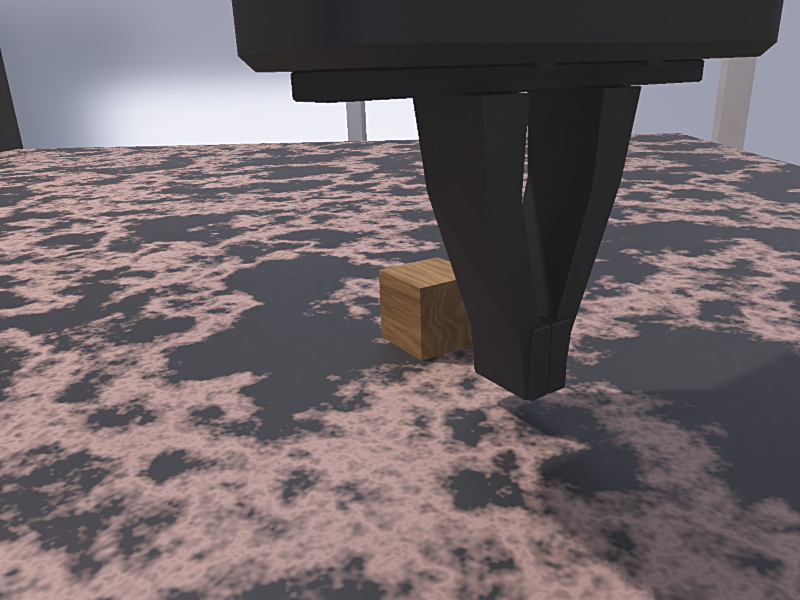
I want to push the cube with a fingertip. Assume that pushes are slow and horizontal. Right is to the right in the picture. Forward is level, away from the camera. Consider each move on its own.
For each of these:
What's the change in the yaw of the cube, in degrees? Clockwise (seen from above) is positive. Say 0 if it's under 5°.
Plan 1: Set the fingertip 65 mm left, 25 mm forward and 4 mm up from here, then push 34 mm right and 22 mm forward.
0
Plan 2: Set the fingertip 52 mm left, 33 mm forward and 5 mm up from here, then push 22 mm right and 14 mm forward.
0
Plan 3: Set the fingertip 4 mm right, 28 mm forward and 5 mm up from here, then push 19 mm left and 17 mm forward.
0
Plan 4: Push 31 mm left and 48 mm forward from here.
30
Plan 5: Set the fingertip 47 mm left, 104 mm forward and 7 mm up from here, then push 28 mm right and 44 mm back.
18
